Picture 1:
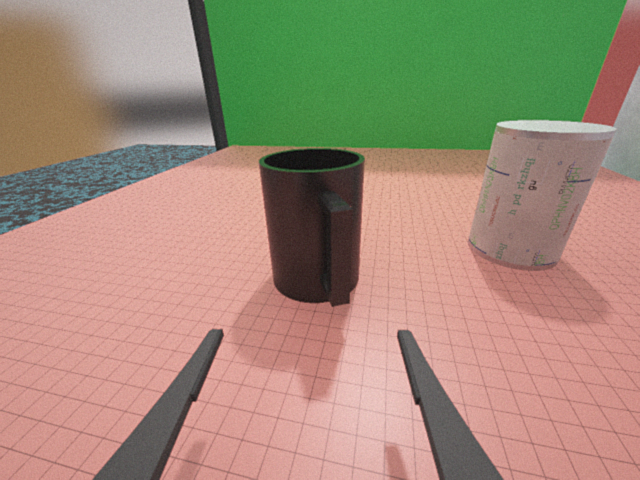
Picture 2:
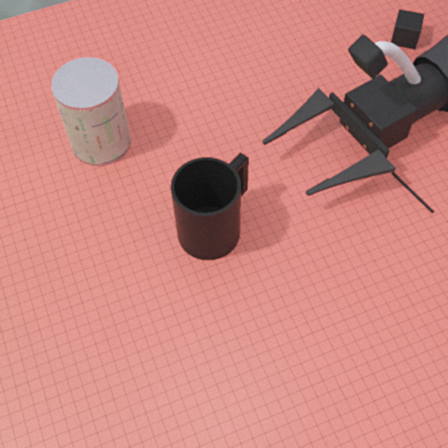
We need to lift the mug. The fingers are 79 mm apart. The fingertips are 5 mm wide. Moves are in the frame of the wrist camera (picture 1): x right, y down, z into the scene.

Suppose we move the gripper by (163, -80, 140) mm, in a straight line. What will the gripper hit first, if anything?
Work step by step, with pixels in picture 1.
Path of the gripper's tip: (309, 332) to (488, 200)
Height above the table: 43 mm to 43 mm
After 70 mm, a finger hits the mug at (328, 266).
Answer: The mug
